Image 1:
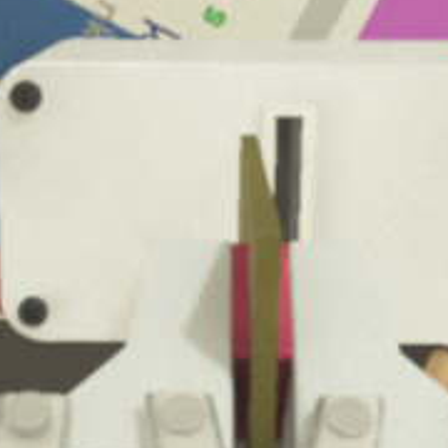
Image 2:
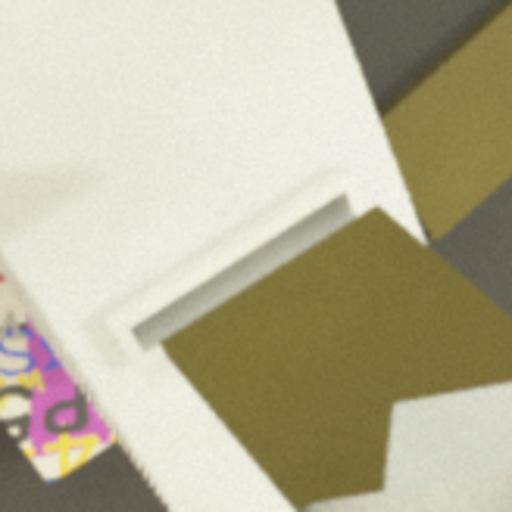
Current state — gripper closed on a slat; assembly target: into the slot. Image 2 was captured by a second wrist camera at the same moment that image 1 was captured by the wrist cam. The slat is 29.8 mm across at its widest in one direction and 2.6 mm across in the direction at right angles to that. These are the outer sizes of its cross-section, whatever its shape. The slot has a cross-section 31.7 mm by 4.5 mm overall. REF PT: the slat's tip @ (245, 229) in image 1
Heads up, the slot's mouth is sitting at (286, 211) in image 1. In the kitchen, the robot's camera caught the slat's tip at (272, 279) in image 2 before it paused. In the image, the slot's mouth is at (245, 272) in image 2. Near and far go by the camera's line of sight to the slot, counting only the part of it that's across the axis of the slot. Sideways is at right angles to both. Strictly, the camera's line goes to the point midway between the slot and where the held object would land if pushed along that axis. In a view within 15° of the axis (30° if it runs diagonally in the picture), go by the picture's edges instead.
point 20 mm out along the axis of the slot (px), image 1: (295, 238)
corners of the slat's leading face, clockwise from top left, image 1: (239, 133), (257, 134), (251, 321), (235, 321)
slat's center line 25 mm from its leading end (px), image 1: (250, 270)
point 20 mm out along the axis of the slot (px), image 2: (321, 350)
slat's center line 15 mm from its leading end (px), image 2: (335, 342)
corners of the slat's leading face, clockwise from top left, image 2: (157, 341), (376, 203), (383, 220), (167, 357)
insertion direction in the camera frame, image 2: [-0.52, -0.54, 0.66]
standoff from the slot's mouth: 13 mm
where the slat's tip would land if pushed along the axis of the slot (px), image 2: (222, 229)
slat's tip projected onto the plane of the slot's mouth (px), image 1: (243, 211)

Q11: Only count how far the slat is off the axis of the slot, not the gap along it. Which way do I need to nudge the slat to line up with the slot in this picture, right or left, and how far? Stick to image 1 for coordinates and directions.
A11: Right, 7 mm

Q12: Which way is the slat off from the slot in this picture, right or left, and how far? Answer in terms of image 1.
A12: Left, 7 mm

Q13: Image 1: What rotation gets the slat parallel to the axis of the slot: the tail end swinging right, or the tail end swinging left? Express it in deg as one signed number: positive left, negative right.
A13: 0

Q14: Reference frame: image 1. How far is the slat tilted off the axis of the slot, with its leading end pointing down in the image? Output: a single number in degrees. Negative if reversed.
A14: 0

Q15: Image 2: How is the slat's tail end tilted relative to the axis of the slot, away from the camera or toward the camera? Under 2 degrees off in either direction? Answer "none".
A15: none
